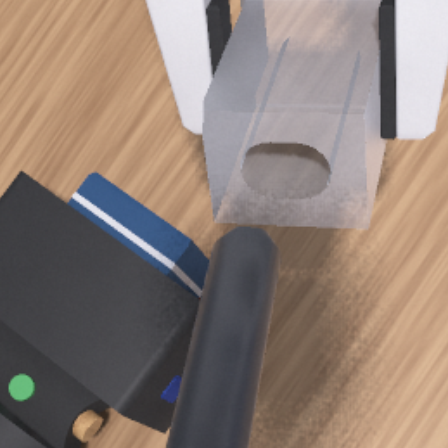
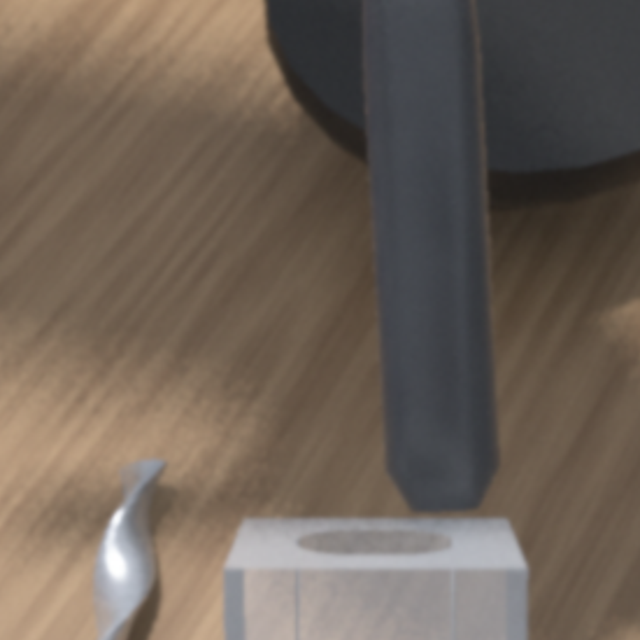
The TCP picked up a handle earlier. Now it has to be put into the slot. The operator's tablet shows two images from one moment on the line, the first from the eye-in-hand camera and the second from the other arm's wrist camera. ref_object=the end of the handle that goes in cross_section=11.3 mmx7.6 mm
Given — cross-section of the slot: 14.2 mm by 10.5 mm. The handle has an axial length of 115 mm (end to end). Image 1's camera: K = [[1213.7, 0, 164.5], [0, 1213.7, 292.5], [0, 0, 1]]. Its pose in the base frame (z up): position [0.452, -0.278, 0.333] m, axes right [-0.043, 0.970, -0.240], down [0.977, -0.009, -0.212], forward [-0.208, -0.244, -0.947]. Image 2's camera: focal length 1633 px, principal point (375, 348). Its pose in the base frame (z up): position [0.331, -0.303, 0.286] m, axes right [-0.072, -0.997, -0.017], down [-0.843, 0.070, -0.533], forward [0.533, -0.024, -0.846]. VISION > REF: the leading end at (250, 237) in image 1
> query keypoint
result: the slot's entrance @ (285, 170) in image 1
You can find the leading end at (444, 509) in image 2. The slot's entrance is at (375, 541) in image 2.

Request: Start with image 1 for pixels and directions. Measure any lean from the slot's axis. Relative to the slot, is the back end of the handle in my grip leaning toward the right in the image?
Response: Yes
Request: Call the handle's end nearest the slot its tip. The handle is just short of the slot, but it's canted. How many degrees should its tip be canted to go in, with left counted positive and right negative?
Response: -4.2°
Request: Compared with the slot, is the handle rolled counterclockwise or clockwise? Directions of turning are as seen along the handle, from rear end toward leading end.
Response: clockwise
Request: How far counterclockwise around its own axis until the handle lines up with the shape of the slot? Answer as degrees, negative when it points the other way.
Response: +6.7
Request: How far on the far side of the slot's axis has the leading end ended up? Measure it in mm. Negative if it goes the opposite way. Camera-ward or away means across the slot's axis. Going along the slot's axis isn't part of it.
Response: +14.5
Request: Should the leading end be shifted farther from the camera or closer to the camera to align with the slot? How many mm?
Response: 14.5 mm closer
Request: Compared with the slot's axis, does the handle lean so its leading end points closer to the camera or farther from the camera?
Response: closer
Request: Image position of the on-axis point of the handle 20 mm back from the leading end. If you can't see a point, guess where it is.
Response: (232, 325)
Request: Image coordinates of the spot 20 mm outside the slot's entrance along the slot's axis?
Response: (260, 250)
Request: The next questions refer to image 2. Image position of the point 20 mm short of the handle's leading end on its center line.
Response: (433, 302)
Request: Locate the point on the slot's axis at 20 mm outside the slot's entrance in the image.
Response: (375, 316)
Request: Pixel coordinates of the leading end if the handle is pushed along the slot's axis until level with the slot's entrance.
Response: (444, 513)
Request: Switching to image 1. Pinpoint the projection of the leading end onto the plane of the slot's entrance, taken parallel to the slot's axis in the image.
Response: (250, 235)
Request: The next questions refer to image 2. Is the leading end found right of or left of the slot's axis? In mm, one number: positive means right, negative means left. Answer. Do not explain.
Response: +6.4
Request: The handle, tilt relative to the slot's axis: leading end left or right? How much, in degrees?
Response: 3.1° right
